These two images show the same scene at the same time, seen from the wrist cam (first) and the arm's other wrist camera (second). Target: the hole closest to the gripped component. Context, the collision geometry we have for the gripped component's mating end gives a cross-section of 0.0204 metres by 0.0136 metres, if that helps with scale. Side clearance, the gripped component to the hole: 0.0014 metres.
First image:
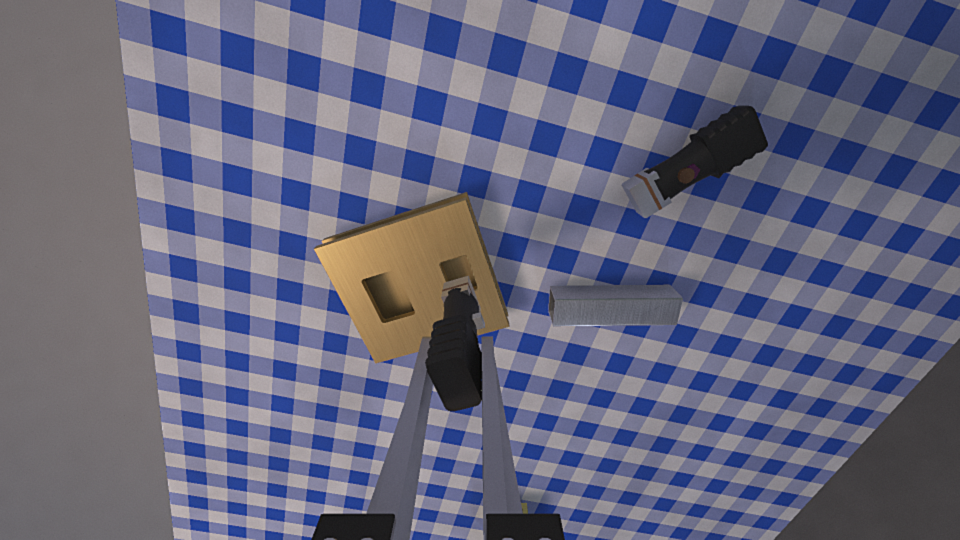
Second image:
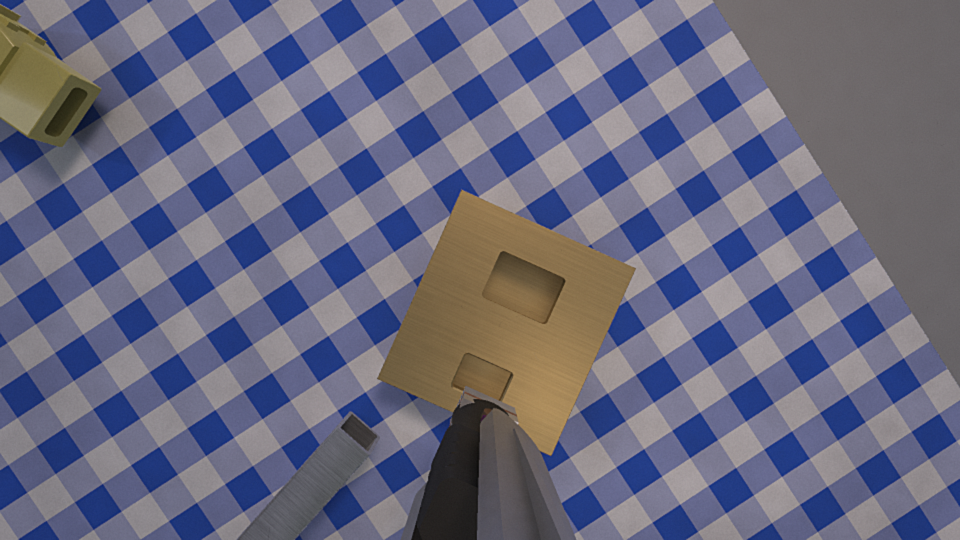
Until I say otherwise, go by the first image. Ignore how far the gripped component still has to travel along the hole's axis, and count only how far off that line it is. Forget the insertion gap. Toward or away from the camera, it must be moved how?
Away from the camera

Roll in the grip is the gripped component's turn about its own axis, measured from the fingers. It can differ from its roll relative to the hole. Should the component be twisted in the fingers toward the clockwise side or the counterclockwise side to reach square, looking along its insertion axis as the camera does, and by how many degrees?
the clockwise side, 18.2 degrees

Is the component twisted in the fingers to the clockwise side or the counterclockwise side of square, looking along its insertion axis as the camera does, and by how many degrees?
the counterclockwise side, 18.2 degrees

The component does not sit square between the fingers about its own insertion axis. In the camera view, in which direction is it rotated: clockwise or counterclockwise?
Counterclockwise

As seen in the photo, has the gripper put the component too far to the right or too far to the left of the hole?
It has put it too far to the right.

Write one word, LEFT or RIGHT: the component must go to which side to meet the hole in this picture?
LEFT

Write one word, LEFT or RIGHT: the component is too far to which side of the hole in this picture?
RIGHT
